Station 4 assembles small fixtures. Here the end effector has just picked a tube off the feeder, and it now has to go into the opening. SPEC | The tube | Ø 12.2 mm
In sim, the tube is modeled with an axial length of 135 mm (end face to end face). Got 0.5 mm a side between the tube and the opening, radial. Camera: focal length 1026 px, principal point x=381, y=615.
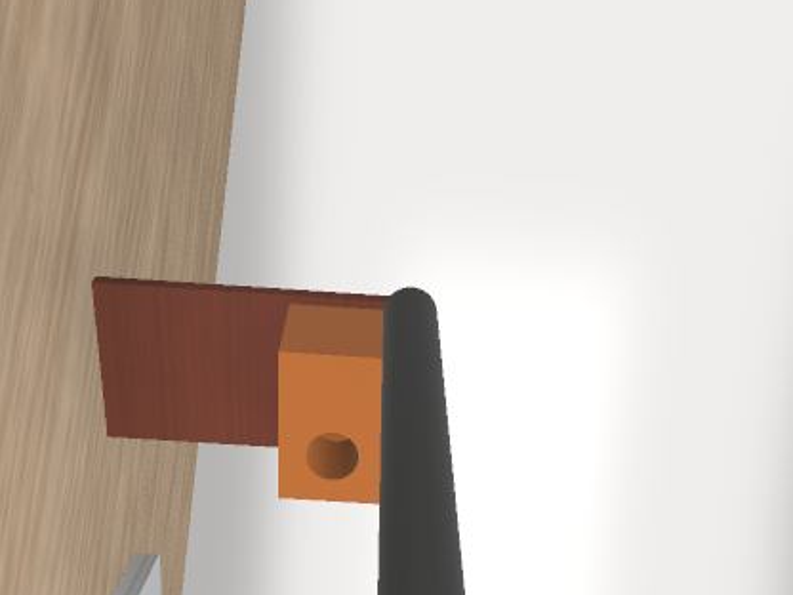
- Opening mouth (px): x=332, y=456
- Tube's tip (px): x=410, y=313
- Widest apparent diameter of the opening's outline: 53 px
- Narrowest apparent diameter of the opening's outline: 47 px
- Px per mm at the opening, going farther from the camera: 3.6
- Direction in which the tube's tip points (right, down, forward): [0.01, -0.59, 0.80]
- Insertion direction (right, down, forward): [0.01, -0.59, 0.80]
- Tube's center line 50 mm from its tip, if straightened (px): x=413, y=410
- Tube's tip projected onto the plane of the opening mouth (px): x=410, y=312
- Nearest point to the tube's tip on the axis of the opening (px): x=332, y=458
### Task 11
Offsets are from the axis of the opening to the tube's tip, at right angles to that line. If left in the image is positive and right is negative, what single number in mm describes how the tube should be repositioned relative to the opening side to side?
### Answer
+16.9 mm
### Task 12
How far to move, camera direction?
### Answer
37.3 mm away from the camera.
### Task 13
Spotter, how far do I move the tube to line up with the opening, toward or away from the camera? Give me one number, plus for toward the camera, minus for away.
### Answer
-37.3 mm
